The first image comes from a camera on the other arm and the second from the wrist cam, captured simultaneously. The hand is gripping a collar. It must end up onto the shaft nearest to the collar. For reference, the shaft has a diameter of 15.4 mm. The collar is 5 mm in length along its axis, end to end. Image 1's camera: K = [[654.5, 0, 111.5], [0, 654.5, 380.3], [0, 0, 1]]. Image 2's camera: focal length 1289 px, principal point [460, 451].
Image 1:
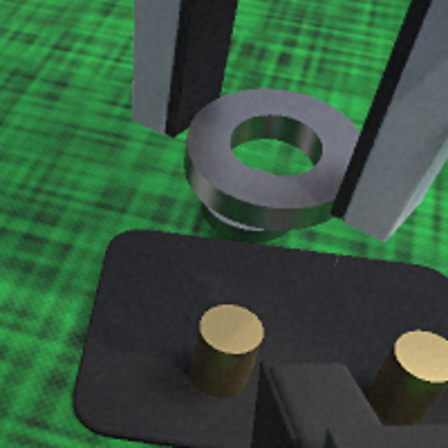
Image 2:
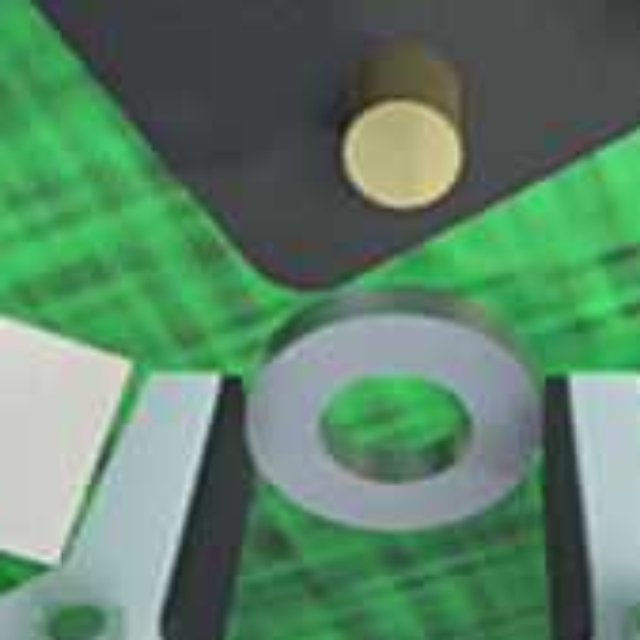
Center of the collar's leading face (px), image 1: [269, 168]
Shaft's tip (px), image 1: [231, 328]
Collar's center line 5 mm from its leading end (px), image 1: [275, 145]
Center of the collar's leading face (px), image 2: [395, 397]
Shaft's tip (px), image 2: [402, 155]
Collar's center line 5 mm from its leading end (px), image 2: [395, 429]
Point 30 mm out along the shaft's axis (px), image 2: [397, 278]
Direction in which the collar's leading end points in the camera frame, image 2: [-0.04, -0.71, 0.71]
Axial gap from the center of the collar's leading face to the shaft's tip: 47.9 mm
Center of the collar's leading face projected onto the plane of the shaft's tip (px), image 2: [404, 178]
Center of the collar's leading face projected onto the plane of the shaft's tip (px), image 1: [224, 337]

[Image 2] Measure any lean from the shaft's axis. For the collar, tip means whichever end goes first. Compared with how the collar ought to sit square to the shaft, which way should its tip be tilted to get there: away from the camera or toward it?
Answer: Away from the camera

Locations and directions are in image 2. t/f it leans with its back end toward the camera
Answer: false

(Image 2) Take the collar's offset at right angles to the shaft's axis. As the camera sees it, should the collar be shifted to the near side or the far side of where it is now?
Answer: the near side

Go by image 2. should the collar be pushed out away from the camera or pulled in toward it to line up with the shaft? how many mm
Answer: pulled in toward the camera, 3.4 mm

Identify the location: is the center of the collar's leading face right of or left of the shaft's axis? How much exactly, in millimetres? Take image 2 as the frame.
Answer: Right, 0.4 mm

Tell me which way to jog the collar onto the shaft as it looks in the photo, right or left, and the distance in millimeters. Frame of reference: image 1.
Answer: Right, 1.2 millimeters
